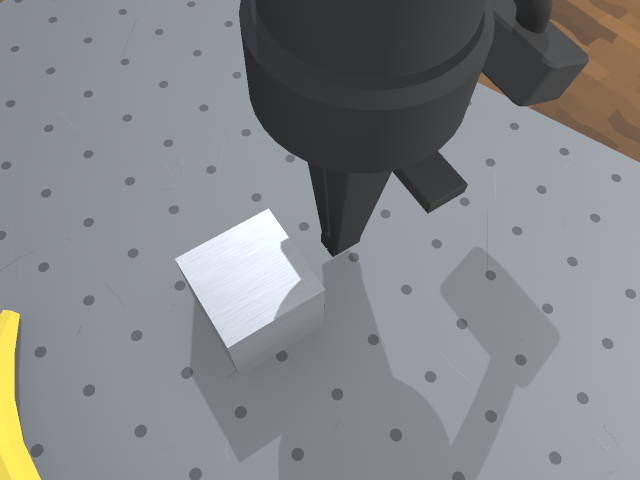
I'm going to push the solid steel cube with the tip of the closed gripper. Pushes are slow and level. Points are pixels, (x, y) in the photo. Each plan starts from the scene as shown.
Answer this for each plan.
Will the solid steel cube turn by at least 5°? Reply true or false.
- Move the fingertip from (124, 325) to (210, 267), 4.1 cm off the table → true
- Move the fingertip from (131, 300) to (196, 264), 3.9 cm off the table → true
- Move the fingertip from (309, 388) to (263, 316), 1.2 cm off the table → false
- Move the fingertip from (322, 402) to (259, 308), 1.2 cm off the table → false
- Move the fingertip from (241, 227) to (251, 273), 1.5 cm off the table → false
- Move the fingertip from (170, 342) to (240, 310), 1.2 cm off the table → false
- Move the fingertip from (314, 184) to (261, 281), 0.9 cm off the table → true
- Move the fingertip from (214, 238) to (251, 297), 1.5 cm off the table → false
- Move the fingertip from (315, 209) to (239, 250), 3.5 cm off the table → true
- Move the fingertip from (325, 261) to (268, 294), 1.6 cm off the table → false
